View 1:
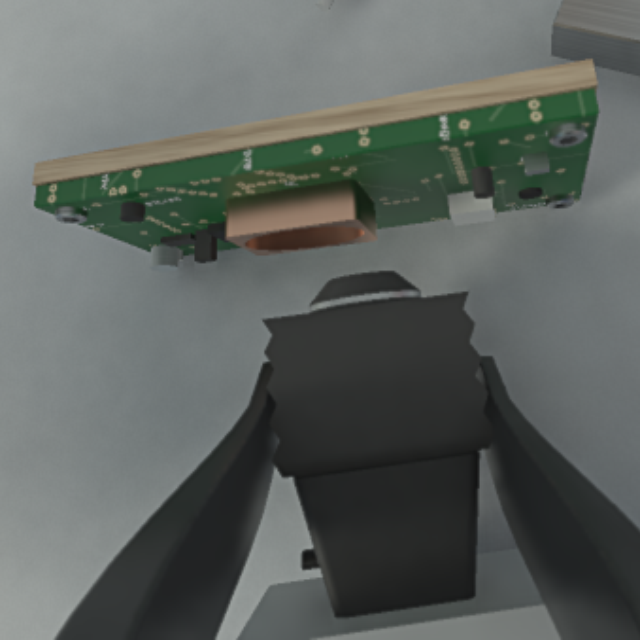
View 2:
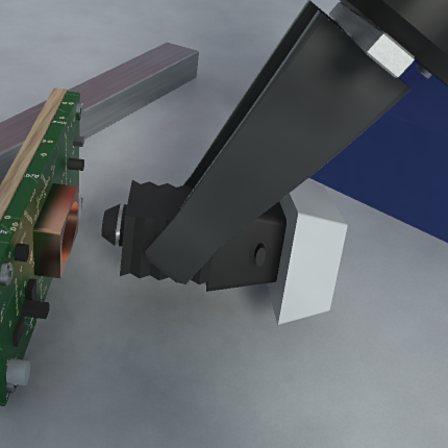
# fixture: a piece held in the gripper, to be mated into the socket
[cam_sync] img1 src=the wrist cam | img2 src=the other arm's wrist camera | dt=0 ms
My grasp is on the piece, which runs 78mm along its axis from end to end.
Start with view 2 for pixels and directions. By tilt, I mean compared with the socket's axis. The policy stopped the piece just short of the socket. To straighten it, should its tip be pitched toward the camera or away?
Its tip should be pitched away from the camera.
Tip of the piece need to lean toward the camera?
No
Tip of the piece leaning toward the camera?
Yes
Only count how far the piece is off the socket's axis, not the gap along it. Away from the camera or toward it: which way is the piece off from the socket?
away
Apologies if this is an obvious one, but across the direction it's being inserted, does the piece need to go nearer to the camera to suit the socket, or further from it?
nearer
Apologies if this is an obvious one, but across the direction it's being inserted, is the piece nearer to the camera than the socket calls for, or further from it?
further
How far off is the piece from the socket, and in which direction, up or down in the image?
4.1 mm up
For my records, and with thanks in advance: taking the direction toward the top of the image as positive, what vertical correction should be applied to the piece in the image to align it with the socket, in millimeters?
-4.1 mm
